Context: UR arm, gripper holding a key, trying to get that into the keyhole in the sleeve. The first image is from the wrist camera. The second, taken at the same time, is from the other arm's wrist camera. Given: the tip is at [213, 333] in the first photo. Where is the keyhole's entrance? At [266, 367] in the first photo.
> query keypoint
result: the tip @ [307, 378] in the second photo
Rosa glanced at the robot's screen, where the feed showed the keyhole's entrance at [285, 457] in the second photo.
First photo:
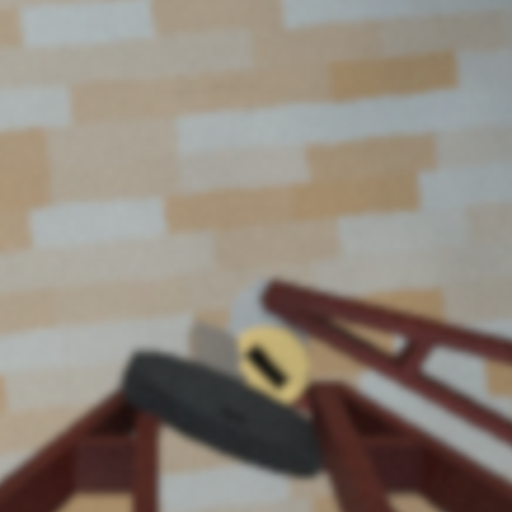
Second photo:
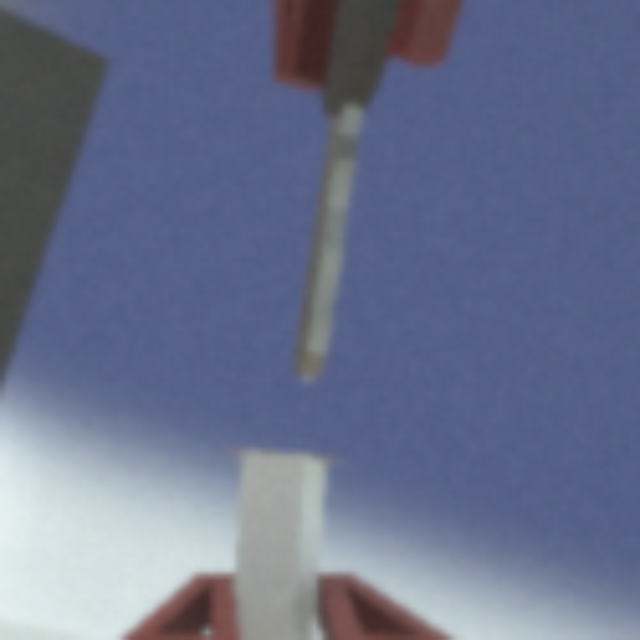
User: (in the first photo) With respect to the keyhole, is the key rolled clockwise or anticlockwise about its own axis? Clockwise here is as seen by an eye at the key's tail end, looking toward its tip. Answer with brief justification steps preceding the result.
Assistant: Across its tip, its midline runs from [206, 330] to [220, 336]
Matched to the keyhole, that would run from [208, 328] to [218, 339]
So it's rolled about 24° anticlockwise
=> anticlockwise
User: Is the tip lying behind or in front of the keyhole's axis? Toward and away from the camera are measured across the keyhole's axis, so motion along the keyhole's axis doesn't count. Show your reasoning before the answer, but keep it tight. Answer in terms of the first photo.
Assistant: The first photo: tip at [213, 333], keyhole at [266, 367]
The second photo: tip at [307, 378], keyhole at [285, 457]
Let g be the gap along the axis, d the offset away from the first photo's camera, and s the offset to the right in the first photo
s ≈ -9.1 mm
In the first photo it looks -4.8 mm out along the axis: 0.27 g + 0.96 d + 0.06 s = -4.8
In the second photo it looks 10.1 mm out along the axis: 1.0 g + 0.03 d + 0.05 s = 10.1
Solving: g = 10.8 mm, d = -7.5 mm
=> in front
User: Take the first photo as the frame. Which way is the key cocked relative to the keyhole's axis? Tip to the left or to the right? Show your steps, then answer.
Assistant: Tip at [213, 333]
50 mm back along its center line: [226, 417]
If it were straight, that would be at [194, 435]
The difference has a component of 30.2 px to the right
At about 8.08 px/mm, that's 30.2 / 8.08 = 3.7 mm
Its tail end leans asin(3.7 / 50) = 4° that way, so its tip points to the left
=> left
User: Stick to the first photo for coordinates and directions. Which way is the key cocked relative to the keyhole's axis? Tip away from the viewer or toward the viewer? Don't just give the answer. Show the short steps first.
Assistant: Tip at [213, 333]
50 mm back along its center line: [226, 417]
If it were straight, that would be at [194, 435]
The difference has a component of 21.7 px toward the viewer
At about 7.74 px/mm, that's 21.7 / 7.74 = 2.8 mm
Its tail end leans asin(2.8 / 50) = 3° that way, so its tip points away from the viewer
=> away
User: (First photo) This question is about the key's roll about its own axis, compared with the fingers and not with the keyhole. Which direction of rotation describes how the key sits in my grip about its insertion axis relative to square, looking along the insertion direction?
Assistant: Clockwise
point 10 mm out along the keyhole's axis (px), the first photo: [266, 384]
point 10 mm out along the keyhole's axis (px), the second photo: [291, 373]
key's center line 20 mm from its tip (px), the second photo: [331, 221]
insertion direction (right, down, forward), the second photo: [-0.07, 0.99, -0.10]
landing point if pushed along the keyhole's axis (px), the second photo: [301, 464]
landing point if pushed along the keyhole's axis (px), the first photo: [216, 317]
